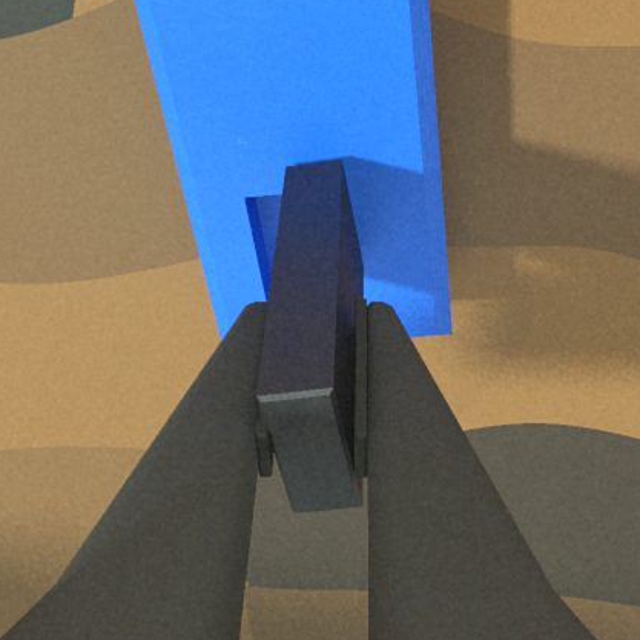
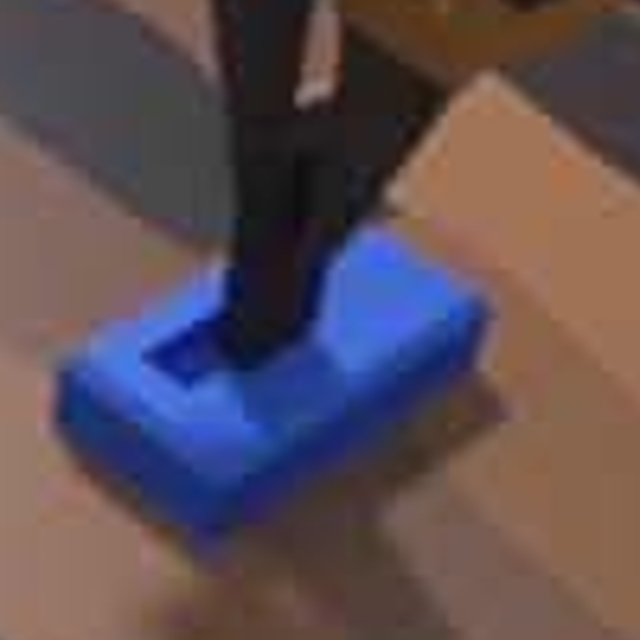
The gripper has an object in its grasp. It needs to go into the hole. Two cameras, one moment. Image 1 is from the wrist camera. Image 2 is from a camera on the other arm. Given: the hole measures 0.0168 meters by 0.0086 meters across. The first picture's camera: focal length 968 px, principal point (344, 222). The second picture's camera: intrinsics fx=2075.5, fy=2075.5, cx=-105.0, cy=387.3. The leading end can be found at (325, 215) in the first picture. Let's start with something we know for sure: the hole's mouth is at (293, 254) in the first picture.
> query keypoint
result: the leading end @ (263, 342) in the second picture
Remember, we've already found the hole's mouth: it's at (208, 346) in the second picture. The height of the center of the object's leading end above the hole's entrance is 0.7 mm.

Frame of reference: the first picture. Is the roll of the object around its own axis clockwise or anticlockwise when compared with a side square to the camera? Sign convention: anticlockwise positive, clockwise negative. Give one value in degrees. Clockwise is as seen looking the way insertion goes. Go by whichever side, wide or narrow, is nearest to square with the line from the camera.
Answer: 13.2
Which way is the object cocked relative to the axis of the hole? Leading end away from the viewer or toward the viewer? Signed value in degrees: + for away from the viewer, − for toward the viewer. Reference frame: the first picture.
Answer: 0.0
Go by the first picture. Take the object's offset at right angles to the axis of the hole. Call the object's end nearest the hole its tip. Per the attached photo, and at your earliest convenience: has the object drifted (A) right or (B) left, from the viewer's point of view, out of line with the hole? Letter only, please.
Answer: A
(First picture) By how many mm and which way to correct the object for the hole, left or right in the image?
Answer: 3.2 mm left
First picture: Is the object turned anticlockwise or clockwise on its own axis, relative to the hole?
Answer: Anticlockwise
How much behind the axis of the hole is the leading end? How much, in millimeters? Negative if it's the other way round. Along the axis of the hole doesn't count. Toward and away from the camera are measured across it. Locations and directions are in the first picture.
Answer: -6.4
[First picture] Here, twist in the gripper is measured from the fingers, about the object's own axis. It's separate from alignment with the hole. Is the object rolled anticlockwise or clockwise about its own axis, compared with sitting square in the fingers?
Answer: Anticlockwise
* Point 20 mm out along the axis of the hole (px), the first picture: (281, 377)
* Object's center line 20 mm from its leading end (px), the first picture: (318, 337)
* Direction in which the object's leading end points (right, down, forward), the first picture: [0.02, -0.58, 0.82]
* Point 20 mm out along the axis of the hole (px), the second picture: (230, 225)
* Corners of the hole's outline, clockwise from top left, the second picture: (138, 356), (227, 302), (276, 336), (188, 392)
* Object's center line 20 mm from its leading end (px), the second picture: (289, 221)
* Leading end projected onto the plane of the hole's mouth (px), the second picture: (262, 346)
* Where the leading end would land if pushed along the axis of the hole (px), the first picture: (326, 211)
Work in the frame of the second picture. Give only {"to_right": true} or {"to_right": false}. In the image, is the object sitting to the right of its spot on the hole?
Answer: {"to_right": true}
